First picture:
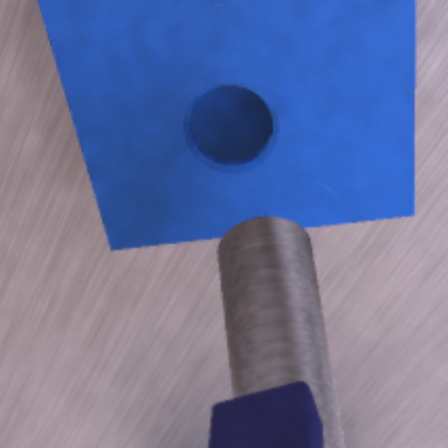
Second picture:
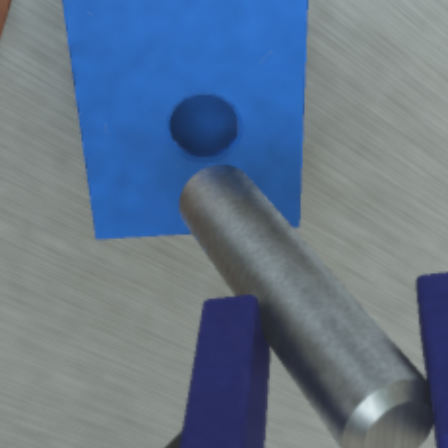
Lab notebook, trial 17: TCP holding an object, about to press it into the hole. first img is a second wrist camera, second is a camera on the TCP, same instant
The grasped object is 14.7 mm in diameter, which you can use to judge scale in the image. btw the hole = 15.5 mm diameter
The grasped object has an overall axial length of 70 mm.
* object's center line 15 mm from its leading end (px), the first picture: (273, 319)
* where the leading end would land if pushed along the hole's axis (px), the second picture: (198, 109)
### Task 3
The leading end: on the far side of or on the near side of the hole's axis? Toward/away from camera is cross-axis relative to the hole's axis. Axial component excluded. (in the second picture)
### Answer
near side
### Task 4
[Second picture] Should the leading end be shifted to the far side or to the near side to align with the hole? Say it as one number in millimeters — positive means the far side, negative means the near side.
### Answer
4.7
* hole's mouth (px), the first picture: (231, 129)
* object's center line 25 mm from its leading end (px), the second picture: (265, 262)
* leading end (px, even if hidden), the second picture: (213, 196)
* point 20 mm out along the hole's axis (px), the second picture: (212, 171)
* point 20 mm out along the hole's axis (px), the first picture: (233, 189)
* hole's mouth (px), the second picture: (204, 128)
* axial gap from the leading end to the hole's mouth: 37.7 mm
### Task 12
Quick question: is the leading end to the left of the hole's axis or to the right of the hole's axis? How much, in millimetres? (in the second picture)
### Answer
0.7 mm left
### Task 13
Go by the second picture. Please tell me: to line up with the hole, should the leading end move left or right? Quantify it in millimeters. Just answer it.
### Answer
0.7 mm right
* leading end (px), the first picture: (263, 240)
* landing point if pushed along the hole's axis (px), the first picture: (255, 120)
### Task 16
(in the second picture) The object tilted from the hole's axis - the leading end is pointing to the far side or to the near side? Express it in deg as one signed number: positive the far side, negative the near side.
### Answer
0.4
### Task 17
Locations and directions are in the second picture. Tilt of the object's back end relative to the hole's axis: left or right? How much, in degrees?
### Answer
15.3° right
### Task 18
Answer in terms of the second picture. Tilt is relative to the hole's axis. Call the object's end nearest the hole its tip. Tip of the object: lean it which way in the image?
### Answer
Right
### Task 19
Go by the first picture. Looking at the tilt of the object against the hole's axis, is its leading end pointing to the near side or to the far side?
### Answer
near side
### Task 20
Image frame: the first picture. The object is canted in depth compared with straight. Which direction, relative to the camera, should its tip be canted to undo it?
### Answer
Away from the camera
